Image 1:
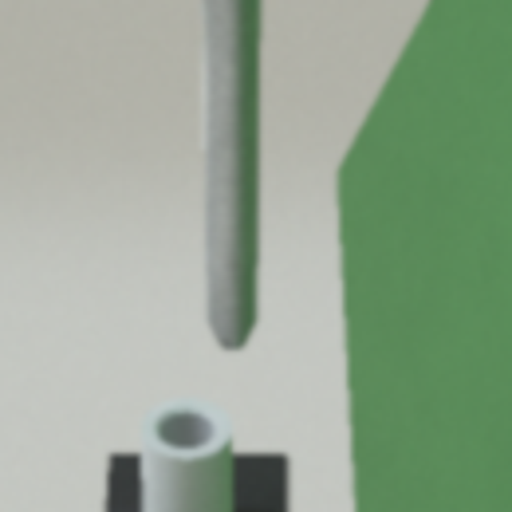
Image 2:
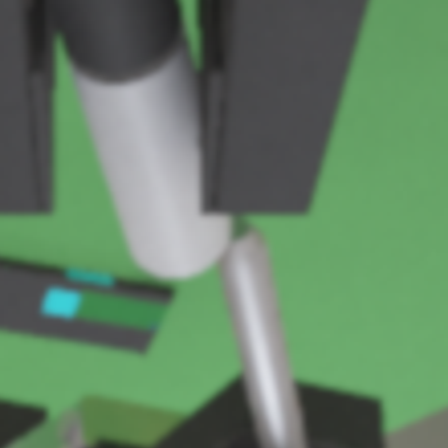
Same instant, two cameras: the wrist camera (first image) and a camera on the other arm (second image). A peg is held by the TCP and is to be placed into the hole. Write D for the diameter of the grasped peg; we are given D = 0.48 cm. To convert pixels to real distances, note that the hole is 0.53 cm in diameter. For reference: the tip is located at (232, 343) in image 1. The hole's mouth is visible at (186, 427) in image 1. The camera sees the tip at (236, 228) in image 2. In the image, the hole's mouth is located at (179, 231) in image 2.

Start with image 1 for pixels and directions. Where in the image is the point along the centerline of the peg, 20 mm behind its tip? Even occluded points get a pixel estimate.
(231, 157)

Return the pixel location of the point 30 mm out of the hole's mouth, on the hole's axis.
(183, 149)

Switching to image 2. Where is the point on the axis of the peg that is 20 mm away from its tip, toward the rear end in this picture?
(261, 342)

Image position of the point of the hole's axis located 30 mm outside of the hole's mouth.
(225, 397)

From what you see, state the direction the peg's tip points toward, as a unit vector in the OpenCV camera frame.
[-0.18, -0.33, -0.93]

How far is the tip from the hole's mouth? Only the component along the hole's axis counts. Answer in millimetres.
7 mm

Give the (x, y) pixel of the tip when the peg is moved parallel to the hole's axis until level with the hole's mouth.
(226, 182)

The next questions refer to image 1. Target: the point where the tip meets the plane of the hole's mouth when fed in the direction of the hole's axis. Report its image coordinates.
(231, 400)

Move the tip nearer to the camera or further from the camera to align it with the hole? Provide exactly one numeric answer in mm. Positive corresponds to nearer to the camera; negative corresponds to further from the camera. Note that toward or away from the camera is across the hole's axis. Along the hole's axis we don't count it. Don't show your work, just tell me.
+4

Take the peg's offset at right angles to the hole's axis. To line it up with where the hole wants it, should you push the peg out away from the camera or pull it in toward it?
Pull in

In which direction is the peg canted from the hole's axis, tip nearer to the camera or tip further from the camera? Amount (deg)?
0°

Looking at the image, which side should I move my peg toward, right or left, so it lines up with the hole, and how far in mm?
Left, 4 mm

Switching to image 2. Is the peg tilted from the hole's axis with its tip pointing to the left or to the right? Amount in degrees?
0°
